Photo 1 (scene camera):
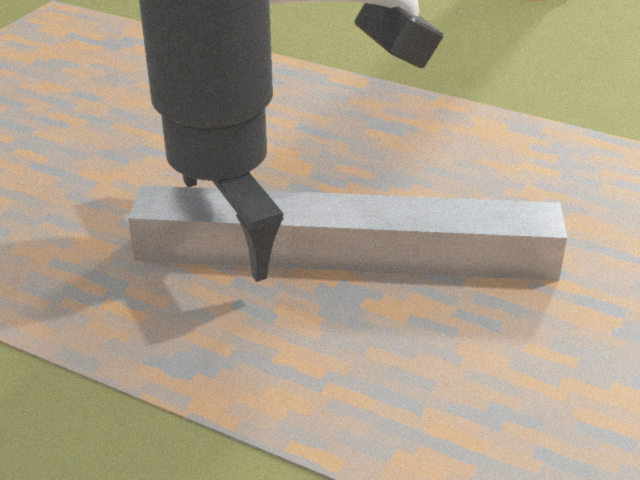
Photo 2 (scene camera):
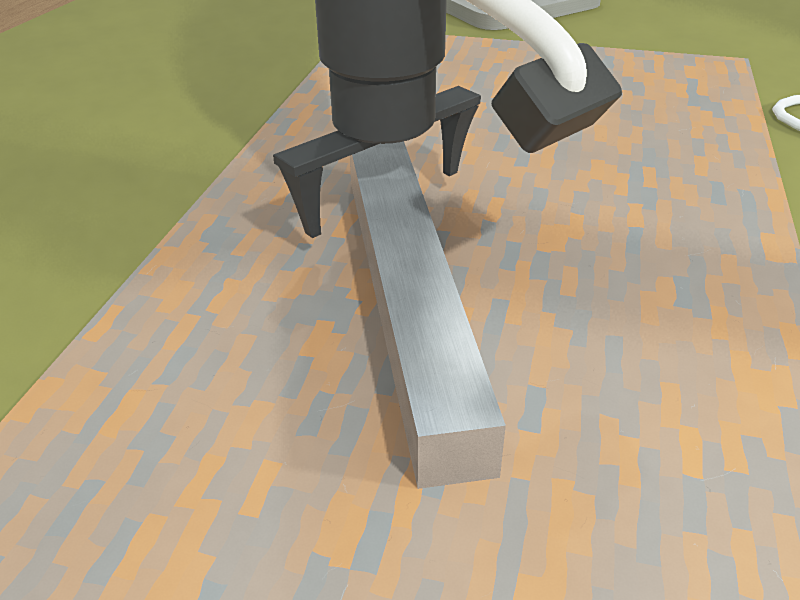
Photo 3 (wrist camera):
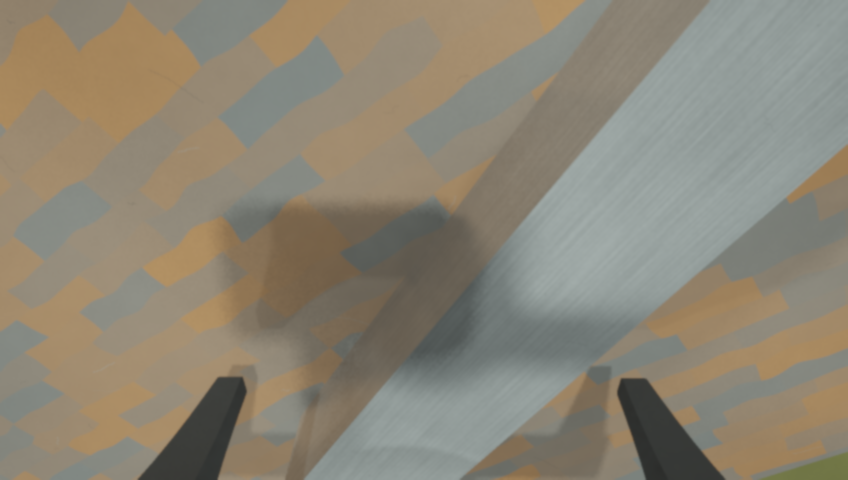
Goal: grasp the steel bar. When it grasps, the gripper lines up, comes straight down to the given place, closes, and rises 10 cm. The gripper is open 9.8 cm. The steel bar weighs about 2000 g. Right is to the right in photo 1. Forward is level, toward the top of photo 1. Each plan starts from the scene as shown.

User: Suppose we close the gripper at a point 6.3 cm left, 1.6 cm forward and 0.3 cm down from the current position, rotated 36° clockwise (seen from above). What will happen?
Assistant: The fingers miss it, and close on air.

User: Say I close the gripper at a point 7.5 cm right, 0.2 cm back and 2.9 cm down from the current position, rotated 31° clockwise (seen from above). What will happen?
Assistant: A finger hits the table on the way in.

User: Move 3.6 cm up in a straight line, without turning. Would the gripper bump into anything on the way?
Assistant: No.

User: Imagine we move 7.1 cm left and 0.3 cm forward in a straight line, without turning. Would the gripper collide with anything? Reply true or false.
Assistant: false

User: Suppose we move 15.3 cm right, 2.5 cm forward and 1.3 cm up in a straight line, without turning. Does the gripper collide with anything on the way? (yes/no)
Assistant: yes

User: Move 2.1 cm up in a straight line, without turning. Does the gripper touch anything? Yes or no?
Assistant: No
